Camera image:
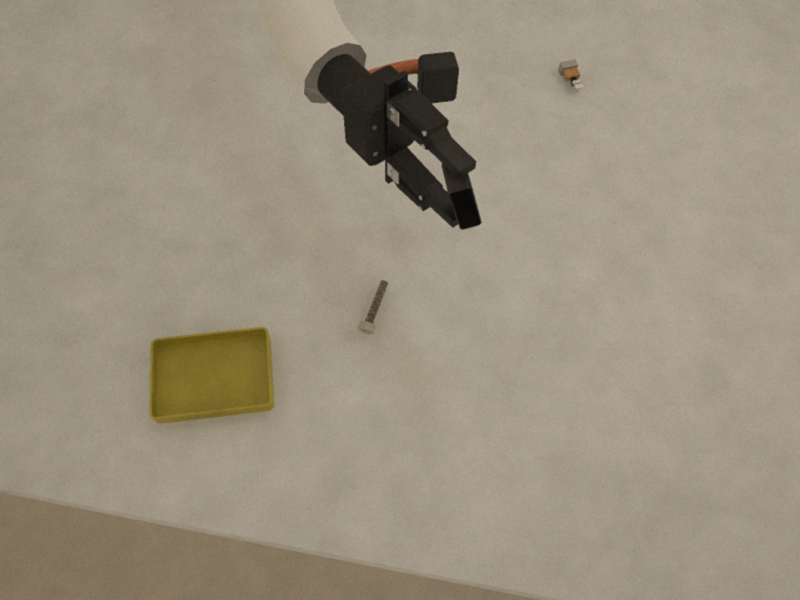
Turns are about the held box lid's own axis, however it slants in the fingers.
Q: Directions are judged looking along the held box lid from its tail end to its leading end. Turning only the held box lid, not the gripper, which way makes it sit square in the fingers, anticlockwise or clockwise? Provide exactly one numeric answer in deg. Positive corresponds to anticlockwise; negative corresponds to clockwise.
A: 16
